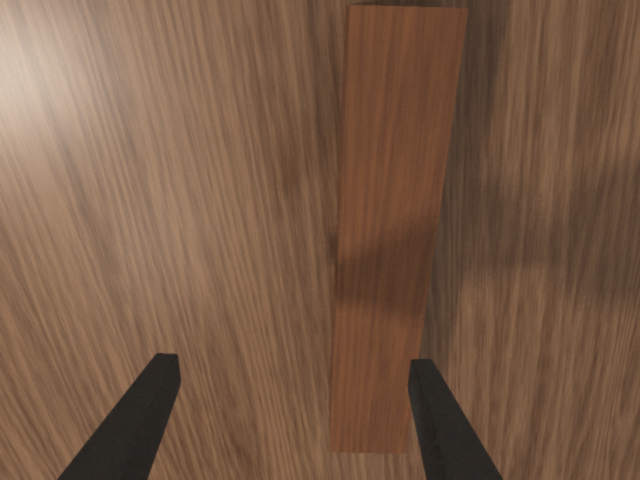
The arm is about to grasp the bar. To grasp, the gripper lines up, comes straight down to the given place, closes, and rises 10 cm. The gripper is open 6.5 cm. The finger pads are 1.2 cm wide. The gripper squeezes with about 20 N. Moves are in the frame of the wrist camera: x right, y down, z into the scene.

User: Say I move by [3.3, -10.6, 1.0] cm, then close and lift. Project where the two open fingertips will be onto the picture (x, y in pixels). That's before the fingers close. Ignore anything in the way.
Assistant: [296, 8] and [511, 14]

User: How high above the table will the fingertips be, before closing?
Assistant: 1.3 cm

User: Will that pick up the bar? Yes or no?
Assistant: Yes

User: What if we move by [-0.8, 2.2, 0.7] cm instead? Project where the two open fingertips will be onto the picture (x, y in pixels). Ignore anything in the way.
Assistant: [160, 435] and [378, 439]

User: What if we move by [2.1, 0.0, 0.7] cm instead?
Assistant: [256, 361] and [474, 366]

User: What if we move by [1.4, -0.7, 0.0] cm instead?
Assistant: [228, 342] and [457, 347]

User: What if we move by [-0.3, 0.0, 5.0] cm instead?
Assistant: [210, 333] and [378, 337]
